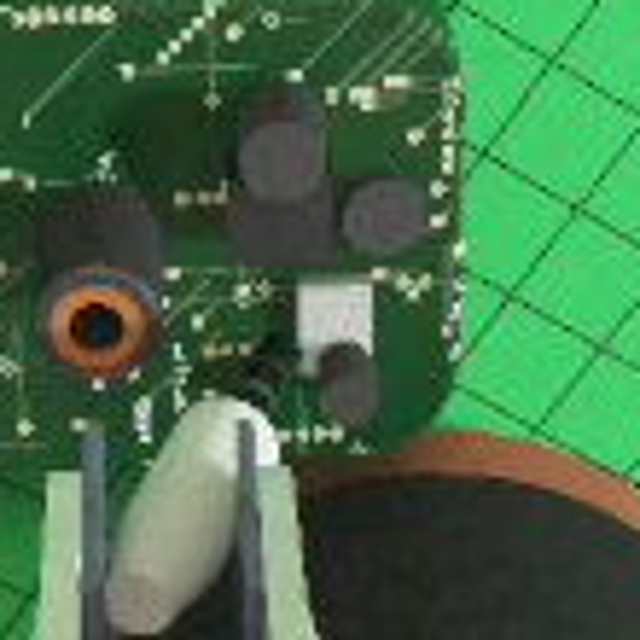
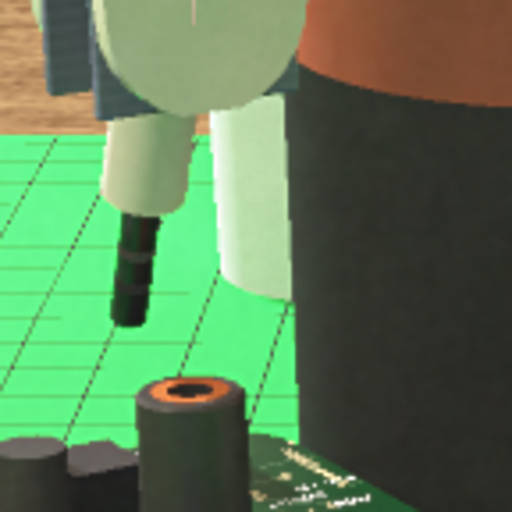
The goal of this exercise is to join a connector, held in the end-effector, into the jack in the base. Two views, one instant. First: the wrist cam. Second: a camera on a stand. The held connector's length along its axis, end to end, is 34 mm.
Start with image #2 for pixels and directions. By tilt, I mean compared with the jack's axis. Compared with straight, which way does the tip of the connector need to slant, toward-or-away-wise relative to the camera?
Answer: Toward the camera
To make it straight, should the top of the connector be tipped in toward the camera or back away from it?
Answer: It should be tipped 17 degrees back away from the camera.
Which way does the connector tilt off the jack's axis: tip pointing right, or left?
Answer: left
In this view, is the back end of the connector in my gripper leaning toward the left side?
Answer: No
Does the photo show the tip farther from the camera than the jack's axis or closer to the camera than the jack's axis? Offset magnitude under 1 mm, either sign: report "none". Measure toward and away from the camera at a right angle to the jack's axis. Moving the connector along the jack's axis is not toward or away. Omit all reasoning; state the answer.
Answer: farther
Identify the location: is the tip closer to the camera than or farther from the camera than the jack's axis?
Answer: farther
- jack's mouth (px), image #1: (96, 327)
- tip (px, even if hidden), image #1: (282, 347)
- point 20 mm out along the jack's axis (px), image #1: (93, 466)
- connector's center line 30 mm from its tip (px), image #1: (157, 567)
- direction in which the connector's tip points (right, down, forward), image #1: [0.30, -0.57, 0.76]
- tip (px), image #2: (127, 322)
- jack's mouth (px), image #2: (190, 390)
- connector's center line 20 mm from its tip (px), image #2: (150, 136)
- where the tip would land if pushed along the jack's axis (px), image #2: (129, 349)
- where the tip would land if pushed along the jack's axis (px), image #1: (281, 330)
